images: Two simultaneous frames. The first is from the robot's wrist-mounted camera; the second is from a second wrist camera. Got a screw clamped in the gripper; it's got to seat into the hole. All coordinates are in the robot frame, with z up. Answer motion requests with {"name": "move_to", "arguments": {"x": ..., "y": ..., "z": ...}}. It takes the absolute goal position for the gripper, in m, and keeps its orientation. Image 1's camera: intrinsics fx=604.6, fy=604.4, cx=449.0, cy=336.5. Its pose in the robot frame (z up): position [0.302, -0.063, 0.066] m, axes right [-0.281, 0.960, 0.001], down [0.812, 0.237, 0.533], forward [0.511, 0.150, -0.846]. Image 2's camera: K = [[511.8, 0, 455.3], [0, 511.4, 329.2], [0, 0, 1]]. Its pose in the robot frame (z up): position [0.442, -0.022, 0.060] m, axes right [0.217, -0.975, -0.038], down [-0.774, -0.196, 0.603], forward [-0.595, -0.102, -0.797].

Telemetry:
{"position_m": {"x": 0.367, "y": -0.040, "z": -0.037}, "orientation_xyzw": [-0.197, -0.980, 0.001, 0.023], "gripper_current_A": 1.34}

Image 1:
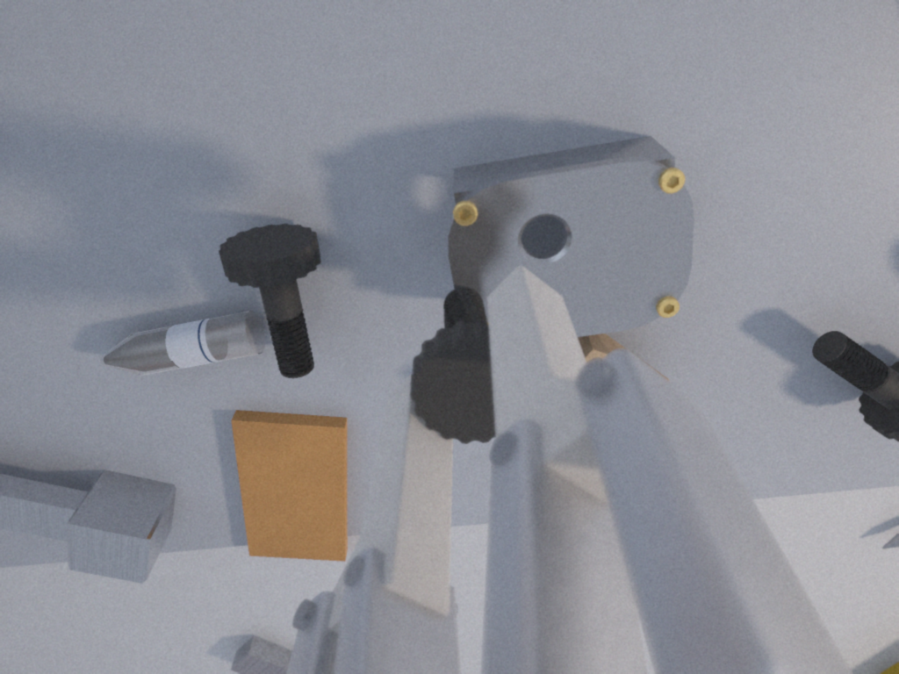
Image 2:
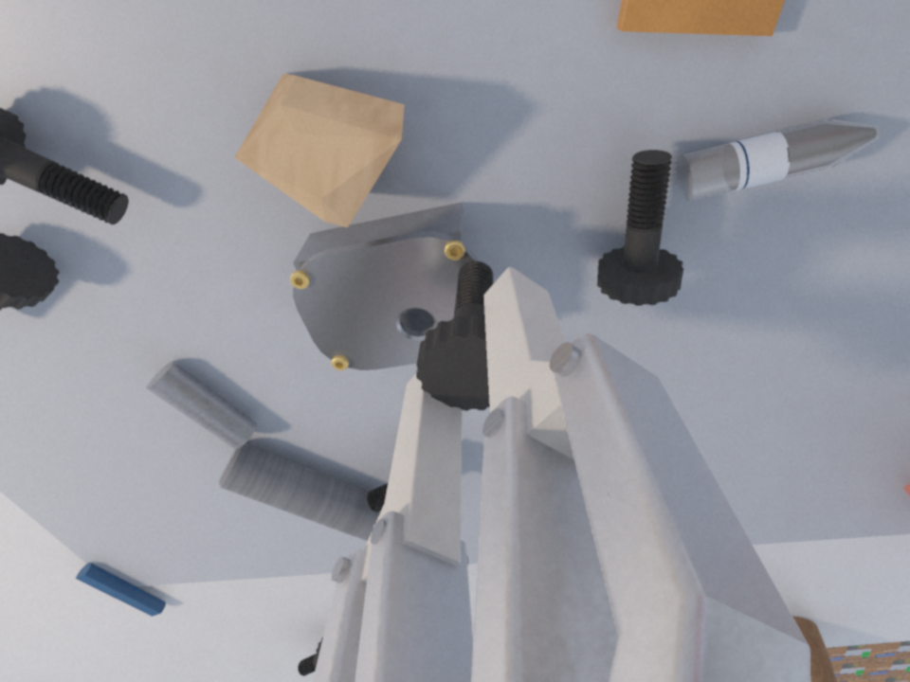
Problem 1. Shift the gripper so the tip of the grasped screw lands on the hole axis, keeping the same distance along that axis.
{"name": "move_to", "arguments": {"x": 0.346, "y": -0.027, "z": -0.037}}
